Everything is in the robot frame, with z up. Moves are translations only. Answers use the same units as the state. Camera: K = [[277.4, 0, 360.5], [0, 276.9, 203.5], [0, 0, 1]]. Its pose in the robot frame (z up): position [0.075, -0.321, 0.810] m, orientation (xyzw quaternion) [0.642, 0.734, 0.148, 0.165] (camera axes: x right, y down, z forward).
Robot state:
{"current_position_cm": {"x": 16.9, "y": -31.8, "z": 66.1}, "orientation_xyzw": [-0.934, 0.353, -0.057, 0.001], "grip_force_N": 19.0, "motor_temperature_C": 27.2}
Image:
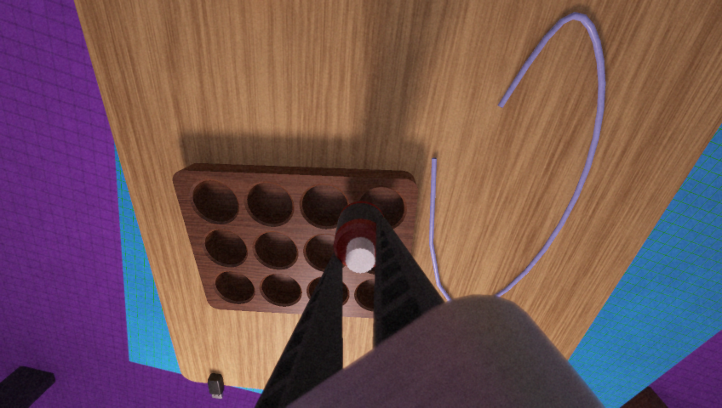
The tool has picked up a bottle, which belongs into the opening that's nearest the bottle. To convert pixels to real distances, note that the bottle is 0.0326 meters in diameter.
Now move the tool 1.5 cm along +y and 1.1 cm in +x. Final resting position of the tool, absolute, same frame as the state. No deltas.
{"x": 18.0, "y": -30.3, "z": 66.1}
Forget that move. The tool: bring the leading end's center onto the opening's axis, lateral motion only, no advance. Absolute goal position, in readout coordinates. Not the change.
{"x": 16.4, "y": -30.5, "z": 66.1}
